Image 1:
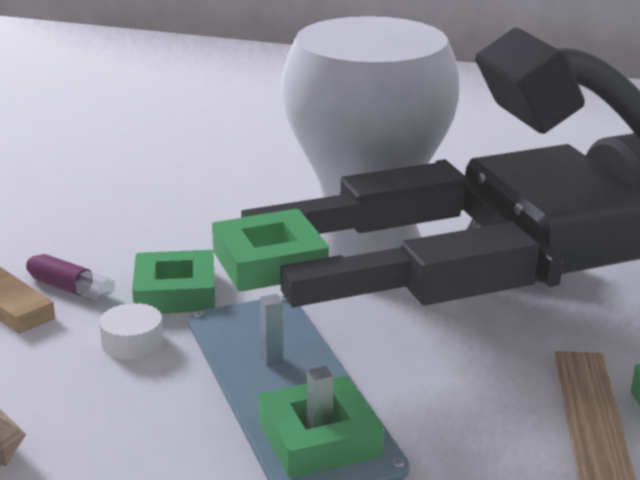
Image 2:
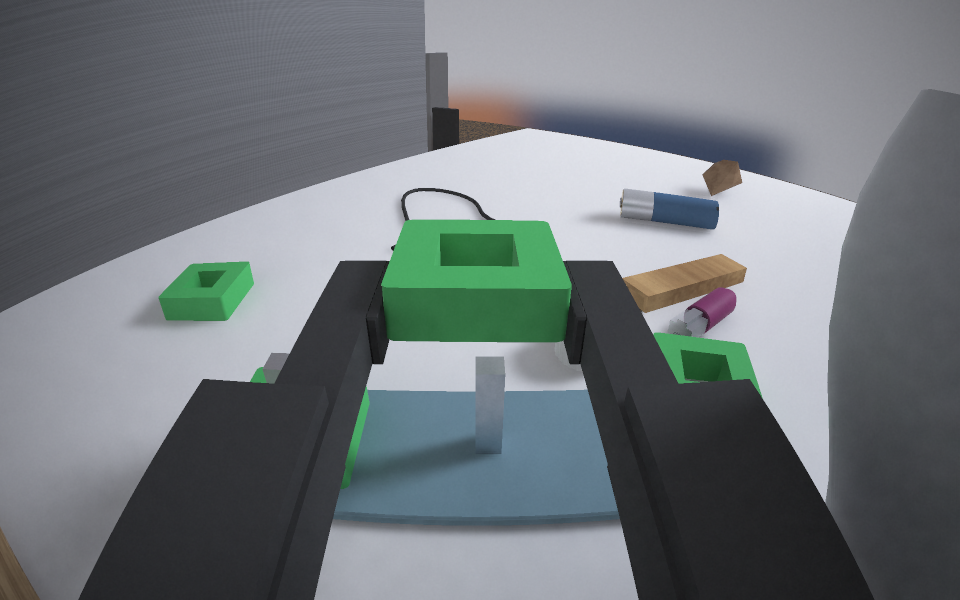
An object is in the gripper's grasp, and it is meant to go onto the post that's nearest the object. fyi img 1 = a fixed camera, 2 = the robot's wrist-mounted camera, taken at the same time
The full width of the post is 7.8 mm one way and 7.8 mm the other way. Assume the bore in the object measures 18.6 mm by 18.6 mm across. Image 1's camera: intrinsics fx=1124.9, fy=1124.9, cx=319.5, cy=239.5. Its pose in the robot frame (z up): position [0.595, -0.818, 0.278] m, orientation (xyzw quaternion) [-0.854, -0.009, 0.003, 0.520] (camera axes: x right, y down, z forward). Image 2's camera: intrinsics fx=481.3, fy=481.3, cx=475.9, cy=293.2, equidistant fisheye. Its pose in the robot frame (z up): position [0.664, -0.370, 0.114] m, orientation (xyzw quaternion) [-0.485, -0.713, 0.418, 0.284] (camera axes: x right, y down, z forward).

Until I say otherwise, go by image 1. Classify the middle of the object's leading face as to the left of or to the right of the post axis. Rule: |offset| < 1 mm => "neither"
neither

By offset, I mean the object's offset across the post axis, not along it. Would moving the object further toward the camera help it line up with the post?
No

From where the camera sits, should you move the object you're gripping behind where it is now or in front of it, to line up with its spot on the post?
Behind

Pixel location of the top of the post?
[271, 299]

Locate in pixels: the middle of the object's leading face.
[269, 263]

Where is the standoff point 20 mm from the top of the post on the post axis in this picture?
[270, 258]

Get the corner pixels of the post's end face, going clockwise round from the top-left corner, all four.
[259, 296], [277, 293], [282, 302], [265, 305]

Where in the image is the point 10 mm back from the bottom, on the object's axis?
[269, 241]

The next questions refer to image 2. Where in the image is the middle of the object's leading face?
[476, 297]

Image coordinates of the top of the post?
[490, 365]

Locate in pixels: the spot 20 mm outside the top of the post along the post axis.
[491, 300]

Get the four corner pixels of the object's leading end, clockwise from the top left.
[407, 263], [544, 264], [566, 343], [385, 341]

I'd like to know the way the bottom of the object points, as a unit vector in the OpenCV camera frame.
[-0.01, 0.87, 0.49]

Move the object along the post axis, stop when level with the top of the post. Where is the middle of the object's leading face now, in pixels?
[476, 361]

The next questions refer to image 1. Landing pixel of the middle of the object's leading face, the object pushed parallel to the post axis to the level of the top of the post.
[270, 304]
